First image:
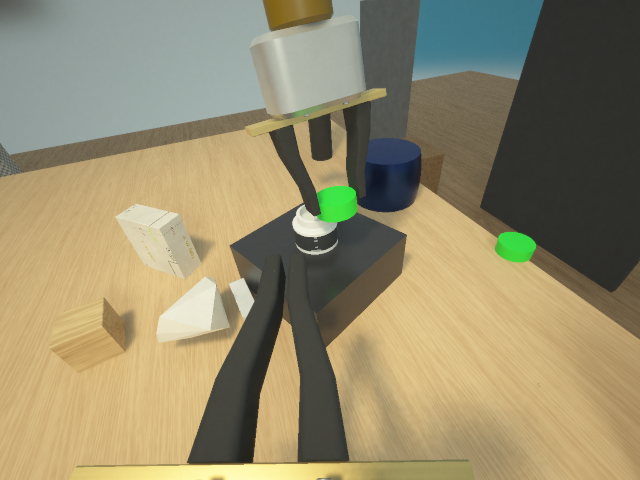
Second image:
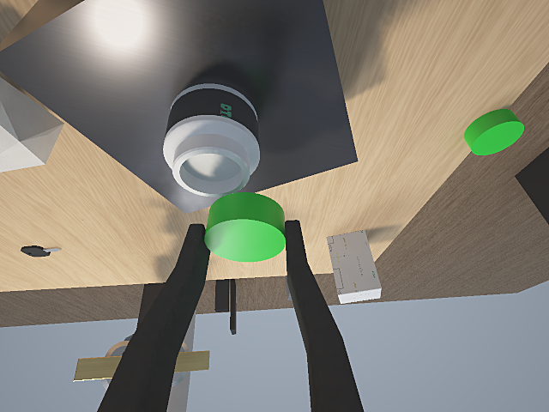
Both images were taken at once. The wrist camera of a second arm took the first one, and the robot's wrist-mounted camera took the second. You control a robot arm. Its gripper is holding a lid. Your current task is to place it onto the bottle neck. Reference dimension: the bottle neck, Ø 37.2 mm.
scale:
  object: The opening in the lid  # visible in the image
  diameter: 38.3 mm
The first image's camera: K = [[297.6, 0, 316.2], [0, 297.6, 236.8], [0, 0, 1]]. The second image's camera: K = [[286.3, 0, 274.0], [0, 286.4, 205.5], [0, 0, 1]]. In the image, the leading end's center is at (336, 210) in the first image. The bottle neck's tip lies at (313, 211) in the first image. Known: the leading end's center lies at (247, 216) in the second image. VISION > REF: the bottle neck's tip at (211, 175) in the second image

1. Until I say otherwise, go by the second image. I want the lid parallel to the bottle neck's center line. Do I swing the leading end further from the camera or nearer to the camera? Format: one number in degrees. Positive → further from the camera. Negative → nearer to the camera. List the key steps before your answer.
Leading end at (247, 216)
10 mm back along its center line: (246, 232)
If it were straight, that would be at (247, 233)
The difference has a component of 0.7 px nearer to the camera
At about 0.93 px/mm, that's 0.7 / 0.93 = 0.8 mm
Its back end leans asin(0.8 / 10) = 5° that way, so its leading end points further from the camera
=> -5

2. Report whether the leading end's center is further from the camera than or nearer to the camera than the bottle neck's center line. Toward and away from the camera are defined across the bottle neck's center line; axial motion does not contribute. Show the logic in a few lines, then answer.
The second image: leading end at (247, 216), bottle neck at (211, 175)
The first image: leading end at (336, 210), bottle neck at (313, 211)
Let g be the gap along the axis, d the offset away from the second image's camera, and s the offset to the right in the second image
s ≈ 18.1 mm
In the second image it looks 20.8 mm out along the axis: 0.77 g + 0.64 d - 0.05 s = 20.8
In the first image it looks -1.9 mm out along the axis: 0.83 g - 0.54 d + 0.11 s = -1.9
Solving: g = 9.7 mm, d = 22.2 mm
=> Further

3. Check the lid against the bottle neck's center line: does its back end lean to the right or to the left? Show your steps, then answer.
Leading end at (247, 216)
10 mm back along its center line: (246, 232)
If it were straight, that would be at (247, 233)
The difference has a component of 1.6 px to the left
At about 1.92 px/mm, that's 1.6 / 1.92 = 0.8 mm
Its back end leans asin(0.8 / 10) = 5° that way, so its leading end points to the right
=> Left

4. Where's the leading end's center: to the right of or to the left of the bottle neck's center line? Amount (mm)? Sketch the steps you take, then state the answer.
Leading end at (247, 216), bottle neck at (211, 175)
Gap along the axis ≈ 9.8 mm
Pushed straight on, it lands at (246, 202)
Its miss has a component of 34.8 px to the right
Scale that way ≈ 1.92 px/mm
Offset = 34.8 / 1.92 = 18.1 mm
=> 18.1 mm right
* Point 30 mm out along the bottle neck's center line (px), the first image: (311, 185)
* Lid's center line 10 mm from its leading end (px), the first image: (335, 202)
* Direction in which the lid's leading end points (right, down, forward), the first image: [0.18, 0.80, 0.57]
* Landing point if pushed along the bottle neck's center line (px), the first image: (337, 219)

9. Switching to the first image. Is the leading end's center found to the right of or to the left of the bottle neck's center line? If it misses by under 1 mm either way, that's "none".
Right

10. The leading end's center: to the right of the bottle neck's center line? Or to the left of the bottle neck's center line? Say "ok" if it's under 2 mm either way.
Right

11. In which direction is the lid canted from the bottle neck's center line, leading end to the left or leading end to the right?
Right
